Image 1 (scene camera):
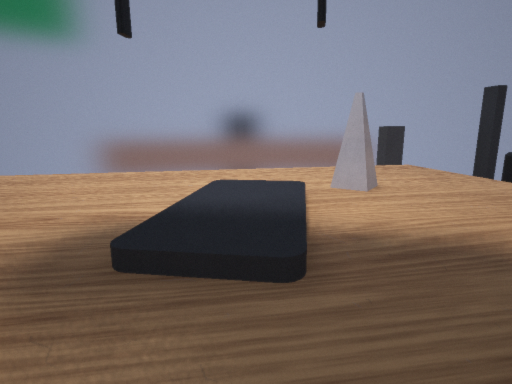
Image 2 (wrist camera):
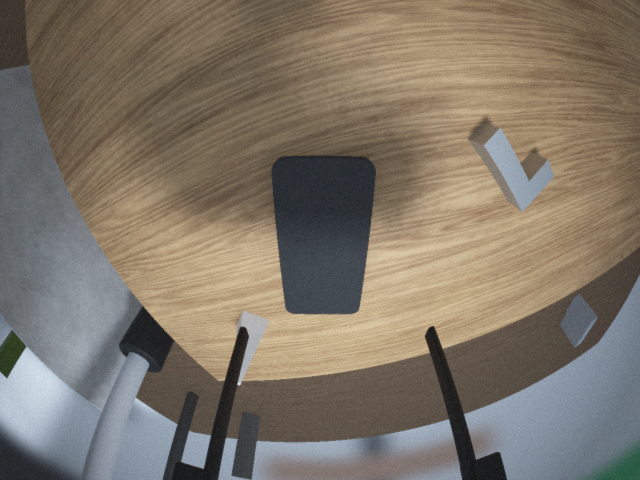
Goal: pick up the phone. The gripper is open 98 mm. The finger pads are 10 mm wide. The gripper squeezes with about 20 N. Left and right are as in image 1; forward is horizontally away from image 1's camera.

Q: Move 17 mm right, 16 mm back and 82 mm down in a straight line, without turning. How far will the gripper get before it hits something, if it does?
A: All the way
